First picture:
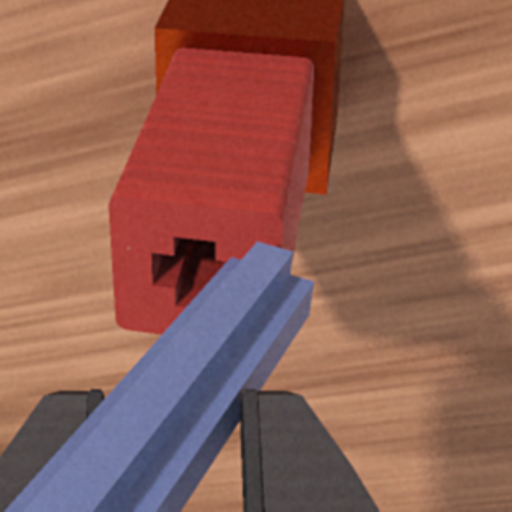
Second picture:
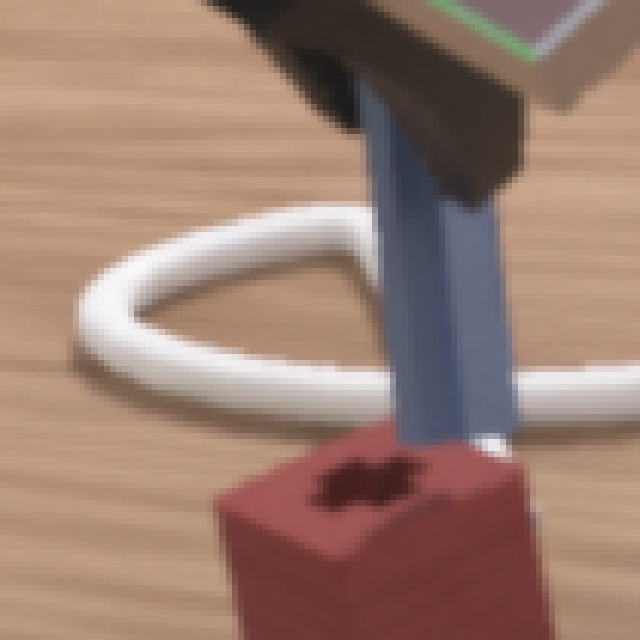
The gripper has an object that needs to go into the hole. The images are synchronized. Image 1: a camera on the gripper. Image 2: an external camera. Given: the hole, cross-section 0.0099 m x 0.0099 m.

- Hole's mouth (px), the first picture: [194, 274]
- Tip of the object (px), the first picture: [269, 286]
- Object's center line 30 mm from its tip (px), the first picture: [147, 445]
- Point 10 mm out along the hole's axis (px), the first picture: [176, 336]
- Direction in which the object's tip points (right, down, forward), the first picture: [0.41, -0.25, 0.88]
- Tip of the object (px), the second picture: [459, 437]
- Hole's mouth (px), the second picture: [367, 483]
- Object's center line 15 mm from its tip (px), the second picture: [438, 248]
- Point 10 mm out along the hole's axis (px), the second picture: [345, 369]
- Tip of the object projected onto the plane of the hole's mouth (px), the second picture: [470, 493]
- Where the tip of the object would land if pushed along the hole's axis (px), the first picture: [275, 257]
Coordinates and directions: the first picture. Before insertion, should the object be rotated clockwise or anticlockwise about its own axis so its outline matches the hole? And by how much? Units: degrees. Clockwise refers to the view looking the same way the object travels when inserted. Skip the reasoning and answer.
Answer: Anticlockwise, 2.9°
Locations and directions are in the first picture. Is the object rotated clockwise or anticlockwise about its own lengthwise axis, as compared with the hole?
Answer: Clockwise
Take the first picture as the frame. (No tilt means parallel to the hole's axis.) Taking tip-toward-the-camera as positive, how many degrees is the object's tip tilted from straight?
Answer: -10.5 degrees
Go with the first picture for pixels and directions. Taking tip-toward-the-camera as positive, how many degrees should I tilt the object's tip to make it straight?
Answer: 10.5 degrees
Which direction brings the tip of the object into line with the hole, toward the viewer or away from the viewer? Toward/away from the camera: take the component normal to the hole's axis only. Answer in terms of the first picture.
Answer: Away
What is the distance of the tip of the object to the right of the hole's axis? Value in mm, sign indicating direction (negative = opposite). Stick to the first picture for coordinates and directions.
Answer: 8.1
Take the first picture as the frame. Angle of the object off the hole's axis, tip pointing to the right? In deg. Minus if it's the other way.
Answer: 14.2
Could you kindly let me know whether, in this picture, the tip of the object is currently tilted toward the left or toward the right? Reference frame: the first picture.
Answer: The tip is tilted toward the right.
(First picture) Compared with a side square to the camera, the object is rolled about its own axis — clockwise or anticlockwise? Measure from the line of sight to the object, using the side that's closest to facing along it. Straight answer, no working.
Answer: Anticlockwise
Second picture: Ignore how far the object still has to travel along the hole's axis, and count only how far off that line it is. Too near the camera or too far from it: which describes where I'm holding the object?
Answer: Too near the camera.
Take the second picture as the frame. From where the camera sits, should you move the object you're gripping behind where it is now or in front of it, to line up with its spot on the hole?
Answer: Behind
